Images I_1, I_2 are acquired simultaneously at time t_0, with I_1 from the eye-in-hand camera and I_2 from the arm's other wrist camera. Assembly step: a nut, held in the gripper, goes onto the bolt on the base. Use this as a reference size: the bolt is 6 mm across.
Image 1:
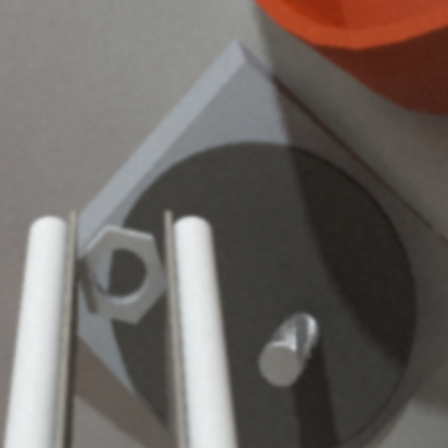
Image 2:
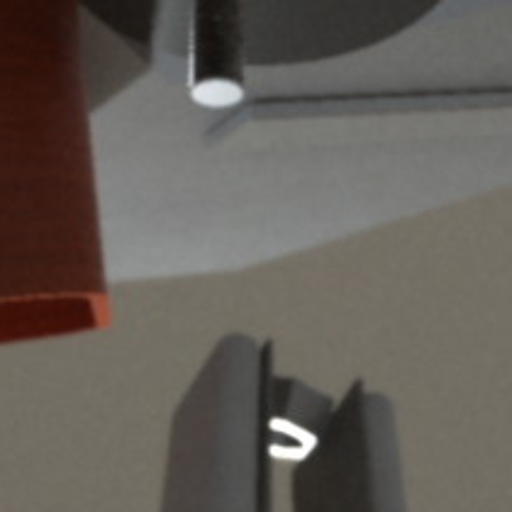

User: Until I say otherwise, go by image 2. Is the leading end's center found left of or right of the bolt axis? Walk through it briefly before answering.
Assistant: Leading end at (289, 393), bolt at (217, 93)
Gap along the axis ≈ 26.4 mm
Pushed straight on, it lands at (284, 175)
Its miss has a component of 66.7 px right
Scale that way ≈ 8.81 px/mm
Offset = 66.7 / 8.81 = 7.6 mm
So: right
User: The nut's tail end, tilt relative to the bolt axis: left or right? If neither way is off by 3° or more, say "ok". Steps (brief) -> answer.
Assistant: Leading end at (289, 393)
10 mm back along its center line: (265, 483)
If it were straight, that would be at (291, 488)
The difference has a component of 26.1 px left
At about 9.51 px/mm, that's 26.1 / 9.51 = 2.7 mm
Its tail end leans asin(2.7 / 10) = 16° that way, so its leading end points right
So: left
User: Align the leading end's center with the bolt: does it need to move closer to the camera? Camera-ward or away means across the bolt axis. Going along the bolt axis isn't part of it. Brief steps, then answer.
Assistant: Image 2: leading end at (289, 393), bolt at (217, 93)
Image 1: leading end at (121, 269), bolt at (279, 364)
Let g be the gap along the axis, d the offset away from image 2's camera, and s the offset to the right in image 2
s ≈ 7.6 mm
In image 2 it looks 32.9 mm out along the axis: 0.87 g + 0.49 d - 0.02 s = 32.9
In image 1 it looks -21.2 mm across the axis (right is positive): -0.83 d - 0.56 s = -21.2
Solving: g = 26.5 mm, d = 20.4 mm
So: yes
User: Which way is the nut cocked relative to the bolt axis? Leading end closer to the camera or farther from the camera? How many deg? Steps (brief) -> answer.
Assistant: If it were straight, the nut would be seen about 75° from end-on
It's seen about 70° from end-on
Its tail end leans 75 - 70 = 5° closer to the camera, so its leading end points farther from the camera
So: 5° farther
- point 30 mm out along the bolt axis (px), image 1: (239, 428)
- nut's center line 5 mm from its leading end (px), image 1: (121, 276)
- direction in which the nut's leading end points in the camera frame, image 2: [0.25, -0.78, 0.57]
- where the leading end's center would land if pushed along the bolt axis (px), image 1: (174, 241)
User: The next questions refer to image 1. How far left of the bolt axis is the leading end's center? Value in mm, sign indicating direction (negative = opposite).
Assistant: 14.9
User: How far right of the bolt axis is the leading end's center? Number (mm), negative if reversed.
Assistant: -14.9
